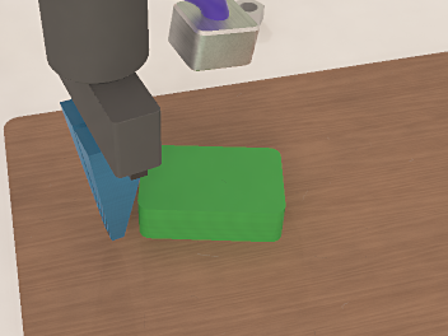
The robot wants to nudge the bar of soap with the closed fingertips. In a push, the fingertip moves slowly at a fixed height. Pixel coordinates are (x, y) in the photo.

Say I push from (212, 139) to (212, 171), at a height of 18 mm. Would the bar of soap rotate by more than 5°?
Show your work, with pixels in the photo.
In the photo, it goes mostly down.
The center of mass is at (210, 191). Projected to the push's height, it's at (211, 186).
The push's line passes through the center of mass.
Pushing down, through the center of mass, slides it with almost no turn.
Answer: No.
